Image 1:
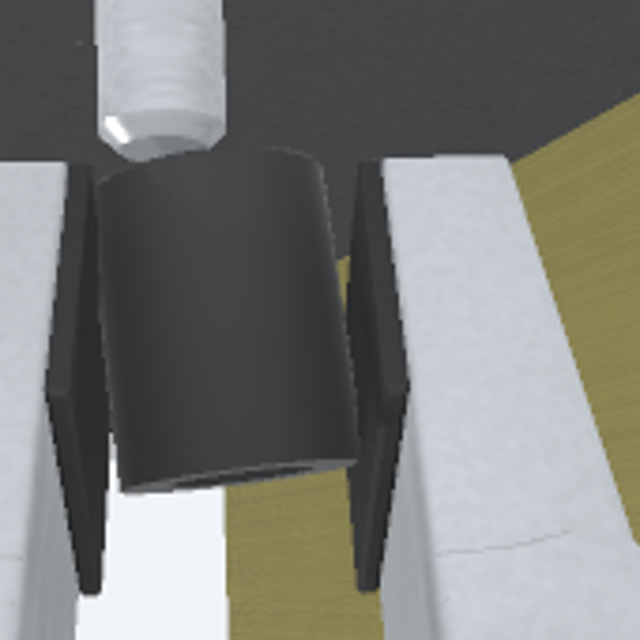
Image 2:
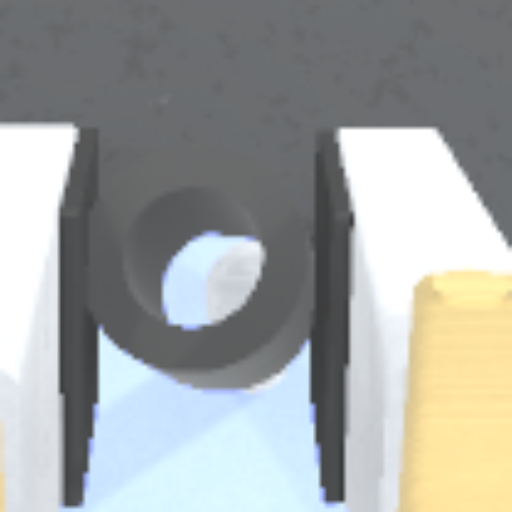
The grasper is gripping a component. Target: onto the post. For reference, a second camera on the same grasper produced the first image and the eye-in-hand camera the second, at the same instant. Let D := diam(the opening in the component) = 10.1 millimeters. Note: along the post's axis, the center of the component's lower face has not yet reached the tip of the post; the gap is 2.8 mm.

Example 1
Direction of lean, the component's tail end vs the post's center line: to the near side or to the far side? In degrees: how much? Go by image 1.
0°

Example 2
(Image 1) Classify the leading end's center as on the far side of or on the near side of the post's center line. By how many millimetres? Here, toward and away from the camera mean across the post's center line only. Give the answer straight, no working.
near side, 0.5 mm

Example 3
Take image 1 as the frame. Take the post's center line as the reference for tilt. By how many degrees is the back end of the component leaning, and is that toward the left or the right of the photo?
5°, toward the right.

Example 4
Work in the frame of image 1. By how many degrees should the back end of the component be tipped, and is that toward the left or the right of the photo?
5°, toward the left.
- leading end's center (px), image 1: [204, 184]
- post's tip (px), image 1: [162, 149]
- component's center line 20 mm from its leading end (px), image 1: [241, 467]
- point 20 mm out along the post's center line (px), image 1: [168, 430]
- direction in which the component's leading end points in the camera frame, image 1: [-0.13, -0.97, 0.21]
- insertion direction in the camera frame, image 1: [-0.03, -0.98, 0.22]
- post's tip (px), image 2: [257, 290]
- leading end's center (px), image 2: [222, 291]
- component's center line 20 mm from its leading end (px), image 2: [193, 257]
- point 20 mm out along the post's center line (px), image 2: [260, 258]
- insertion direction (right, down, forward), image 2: [-0.07, 0.26, 0.96]
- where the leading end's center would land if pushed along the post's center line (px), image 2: [223, 295]
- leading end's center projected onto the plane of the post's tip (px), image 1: [203, 146]
